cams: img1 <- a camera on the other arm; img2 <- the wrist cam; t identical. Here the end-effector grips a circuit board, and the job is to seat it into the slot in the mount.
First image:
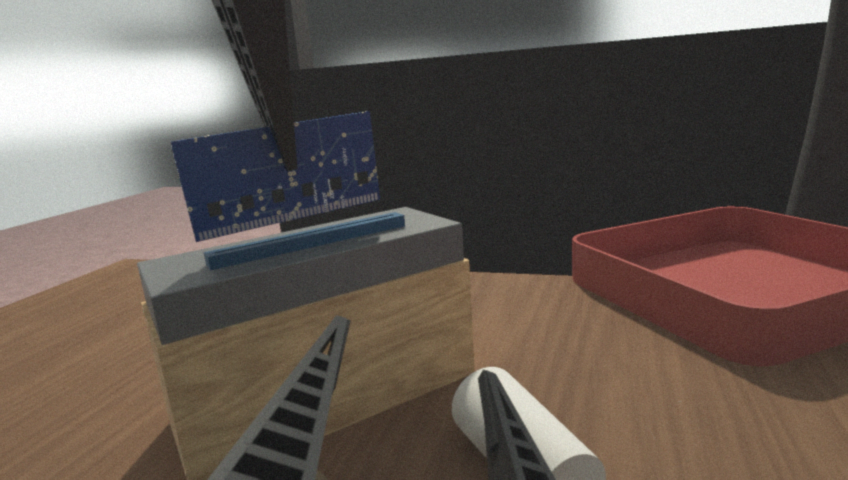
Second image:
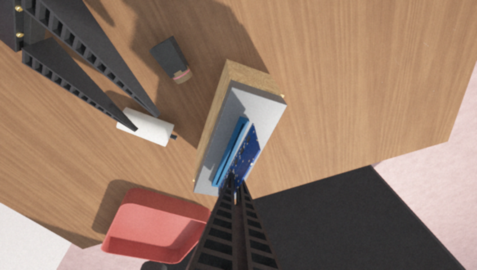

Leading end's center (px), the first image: (294, 219)
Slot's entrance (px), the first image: (311, 232)
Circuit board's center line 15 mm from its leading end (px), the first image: (289, 188)
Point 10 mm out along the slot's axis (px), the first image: (309, 211)
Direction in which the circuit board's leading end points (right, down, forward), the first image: [0.09, 0.93, 0.35]
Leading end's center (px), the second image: (234, 158)
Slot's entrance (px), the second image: (228, 157)
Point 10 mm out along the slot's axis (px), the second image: (229, 163)
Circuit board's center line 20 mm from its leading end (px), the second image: (235, 171)
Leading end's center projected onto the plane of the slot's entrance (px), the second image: (233, 154)
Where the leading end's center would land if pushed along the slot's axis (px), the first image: (296, 233)
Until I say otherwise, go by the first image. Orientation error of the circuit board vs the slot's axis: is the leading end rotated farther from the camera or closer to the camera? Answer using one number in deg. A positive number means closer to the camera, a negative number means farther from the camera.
-4
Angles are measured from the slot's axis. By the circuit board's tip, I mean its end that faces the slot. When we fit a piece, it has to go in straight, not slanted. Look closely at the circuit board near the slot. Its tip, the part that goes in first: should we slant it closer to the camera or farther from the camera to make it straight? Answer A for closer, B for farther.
A
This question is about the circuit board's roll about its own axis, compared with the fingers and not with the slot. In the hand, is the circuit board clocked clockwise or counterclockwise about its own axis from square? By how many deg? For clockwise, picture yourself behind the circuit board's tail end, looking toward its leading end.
0°
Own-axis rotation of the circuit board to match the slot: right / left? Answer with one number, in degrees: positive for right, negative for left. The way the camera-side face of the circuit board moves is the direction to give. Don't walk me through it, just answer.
4
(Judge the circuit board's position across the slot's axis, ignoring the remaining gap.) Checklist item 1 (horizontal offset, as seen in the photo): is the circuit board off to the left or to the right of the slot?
Left
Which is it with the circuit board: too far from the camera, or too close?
Too far from the camera, 1.8 mm.
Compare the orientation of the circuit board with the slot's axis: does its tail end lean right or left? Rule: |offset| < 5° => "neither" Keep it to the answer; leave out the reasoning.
neither
